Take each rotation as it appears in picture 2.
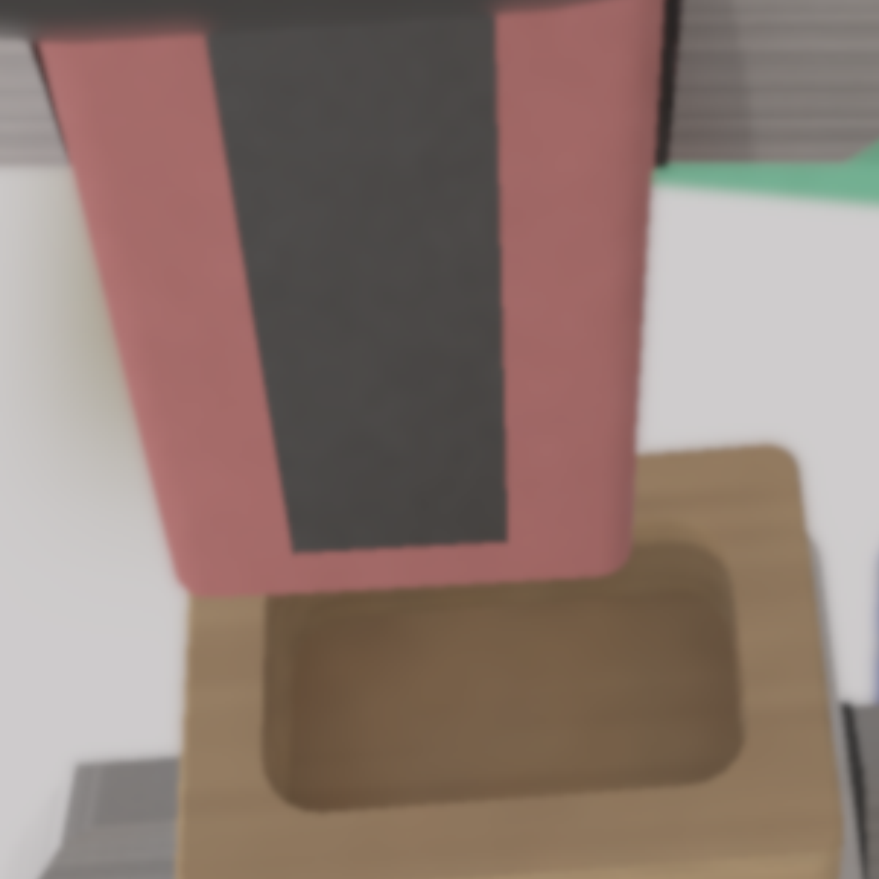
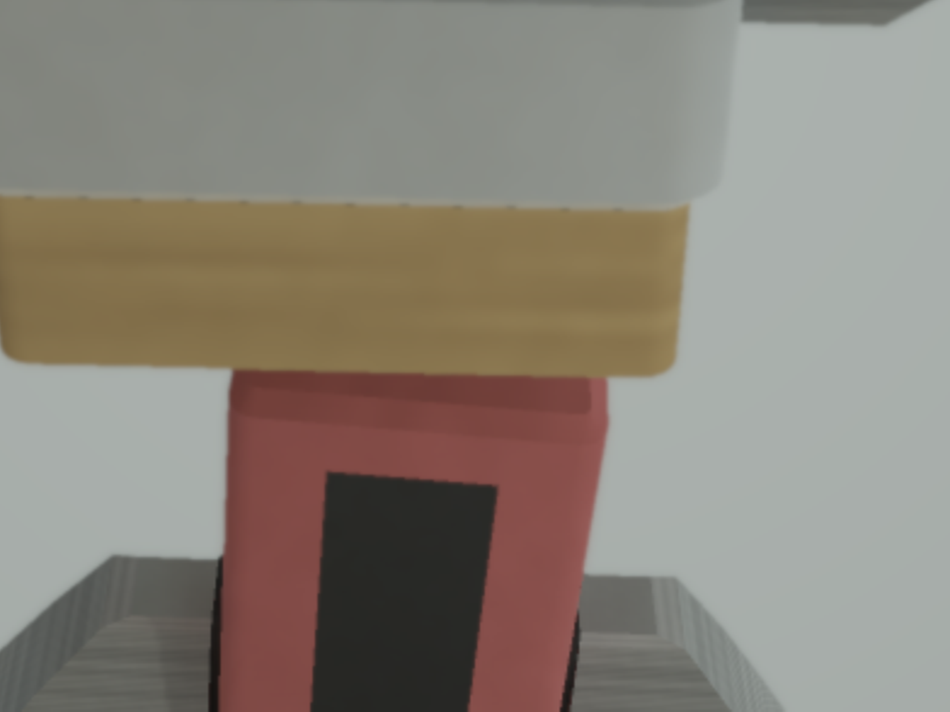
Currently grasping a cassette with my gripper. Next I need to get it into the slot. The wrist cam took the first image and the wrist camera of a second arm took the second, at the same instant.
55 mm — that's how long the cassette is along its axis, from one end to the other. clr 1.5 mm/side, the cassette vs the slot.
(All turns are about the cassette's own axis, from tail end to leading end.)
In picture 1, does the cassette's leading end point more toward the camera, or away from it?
Away
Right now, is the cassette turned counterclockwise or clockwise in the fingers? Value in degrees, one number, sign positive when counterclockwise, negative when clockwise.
-3
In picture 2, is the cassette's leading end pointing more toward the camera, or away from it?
Toward
